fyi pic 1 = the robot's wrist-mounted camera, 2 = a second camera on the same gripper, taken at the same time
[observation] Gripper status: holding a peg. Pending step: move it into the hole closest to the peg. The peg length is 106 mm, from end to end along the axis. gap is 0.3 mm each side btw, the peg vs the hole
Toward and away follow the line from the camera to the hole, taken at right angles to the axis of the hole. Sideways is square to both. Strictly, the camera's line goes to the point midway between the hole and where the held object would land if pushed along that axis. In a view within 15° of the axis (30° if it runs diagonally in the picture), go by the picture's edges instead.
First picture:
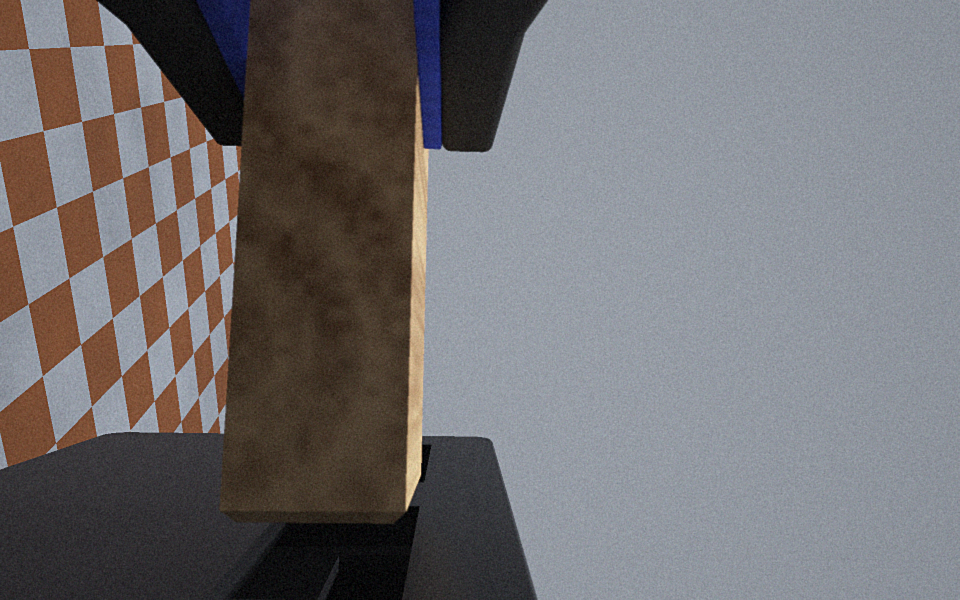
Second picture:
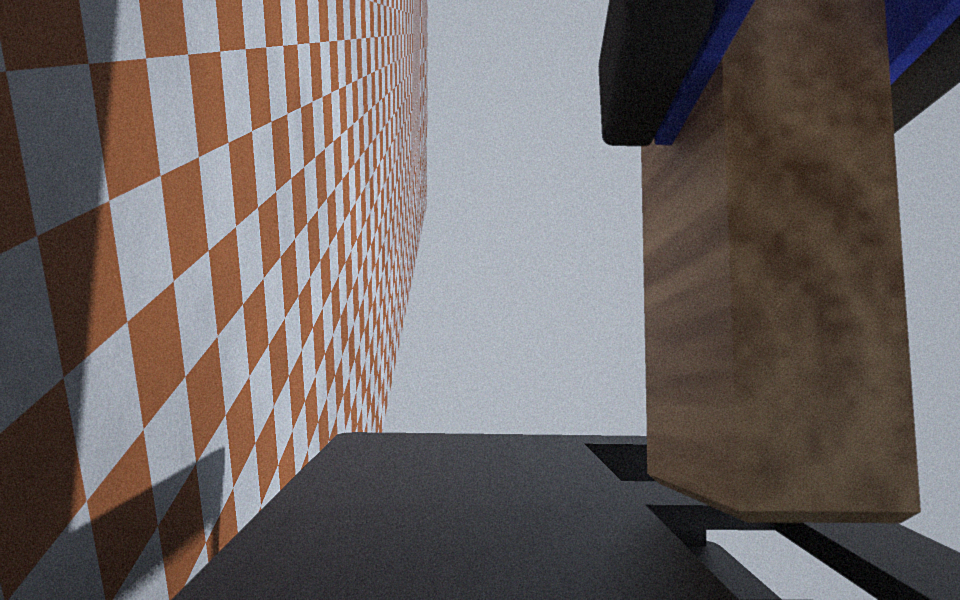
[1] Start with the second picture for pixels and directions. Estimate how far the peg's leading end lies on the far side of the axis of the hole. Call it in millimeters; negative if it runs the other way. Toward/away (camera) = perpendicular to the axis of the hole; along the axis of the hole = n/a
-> 1.3
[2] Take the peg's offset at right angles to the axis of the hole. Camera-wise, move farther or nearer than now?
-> Nearer
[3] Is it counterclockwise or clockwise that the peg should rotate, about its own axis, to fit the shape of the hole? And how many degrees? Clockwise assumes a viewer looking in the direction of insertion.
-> 0.1 degrees clockwise
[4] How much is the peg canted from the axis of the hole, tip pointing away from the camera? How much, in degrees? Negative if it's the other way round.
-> -5.7
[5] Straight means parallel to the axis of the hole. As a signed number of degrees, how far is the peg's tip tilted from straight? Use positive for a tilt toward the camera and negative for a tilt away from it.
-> +5.7°
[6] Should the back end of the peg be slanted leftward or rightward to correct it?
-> It should be slanted rightward.
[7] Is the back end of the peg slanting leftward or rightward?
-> It slants leftward.
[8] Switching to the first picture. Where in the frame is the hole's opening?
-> [333, 543]
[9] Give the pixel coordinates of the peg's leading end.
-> [339, 500]
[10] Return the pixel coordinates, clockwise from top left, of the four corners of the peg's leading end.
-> [235, 522], [301, 483], [411, 484], [393, 523]
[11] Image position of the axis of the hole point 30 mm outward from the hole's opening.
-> [340, 268]
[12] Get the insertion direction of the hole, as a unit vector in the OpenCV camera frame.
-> [-0.02, 1.00, -0.03]
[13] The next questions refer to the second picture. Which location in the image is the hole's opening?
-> [760, 543]
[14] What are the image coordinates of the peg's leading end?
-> [759, 500]
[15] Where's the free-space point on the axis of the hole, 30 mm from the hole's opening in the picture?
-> [762, 268]
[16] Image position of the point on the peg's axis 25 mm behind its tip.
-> [750, 278]
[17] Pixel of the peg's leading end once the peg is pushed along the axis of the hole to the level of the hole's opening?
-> [758, 539]
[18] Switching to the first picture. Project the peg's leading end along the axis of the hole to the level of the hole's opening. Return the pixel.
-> [338, 539]
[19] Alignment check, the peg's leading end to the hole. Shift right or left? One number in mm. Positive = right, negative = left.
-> -0.5
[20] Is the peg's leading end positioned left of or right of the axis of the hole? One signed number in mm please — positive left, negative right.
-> -0.5
